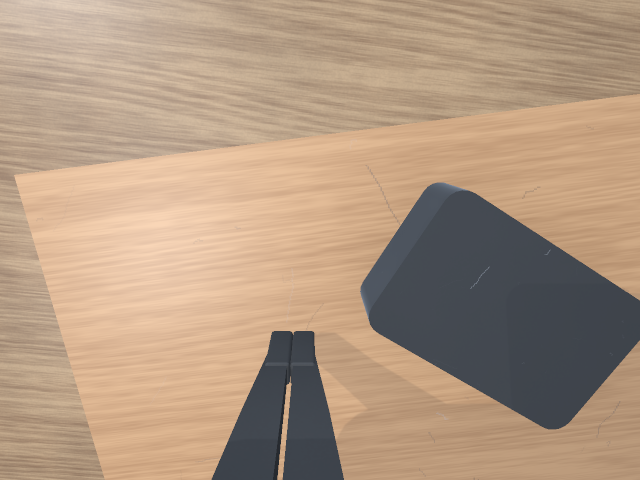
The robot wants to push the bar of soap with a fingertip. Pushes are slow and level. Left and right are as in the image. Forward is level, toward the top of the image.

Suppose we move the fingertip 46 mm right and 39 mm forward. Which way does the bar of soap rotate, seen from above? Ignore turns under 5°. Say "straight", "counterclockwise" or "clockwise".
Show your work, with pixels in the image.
The push goes from (293, 340) to (419, 240).
In the image, it goes mostly right.
The center of mass is at (495, 304).
The push's line passes above the center of mass.
Pushing right, above the center of mass, turns it clockwise.
Answer: clockwise

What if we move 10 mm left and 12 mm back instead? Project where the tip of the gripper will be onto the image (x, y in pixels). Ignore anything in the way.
(268, 368)
